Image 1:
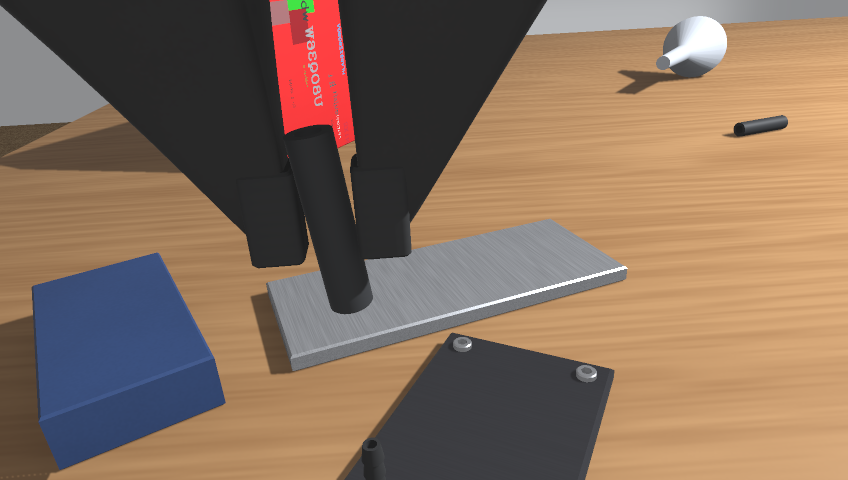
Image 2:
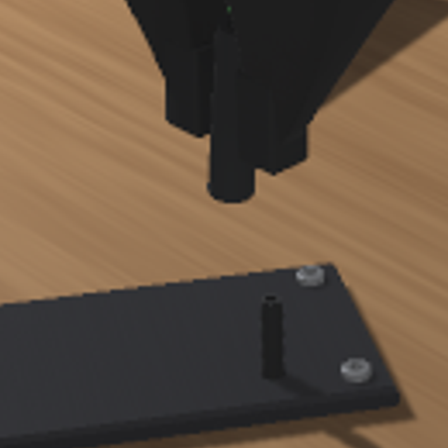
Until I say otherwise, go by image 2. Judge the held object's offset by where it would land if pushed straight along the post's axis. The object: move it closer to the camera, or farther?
Farther
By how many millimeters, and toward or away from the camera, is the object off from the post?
7 mm toward the camera.
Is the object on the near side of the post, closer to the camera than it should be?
Yes
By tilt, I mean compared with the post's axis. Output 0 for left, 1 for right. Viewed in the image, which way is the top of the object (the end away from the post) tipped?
1
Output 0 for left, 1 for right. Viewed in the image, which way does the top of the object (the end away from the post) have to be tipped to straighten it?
0
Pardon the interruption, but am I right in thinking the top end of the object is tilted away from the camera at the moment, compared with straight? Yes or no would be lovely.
No
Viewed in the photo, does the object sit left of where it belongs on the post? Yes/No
Yes
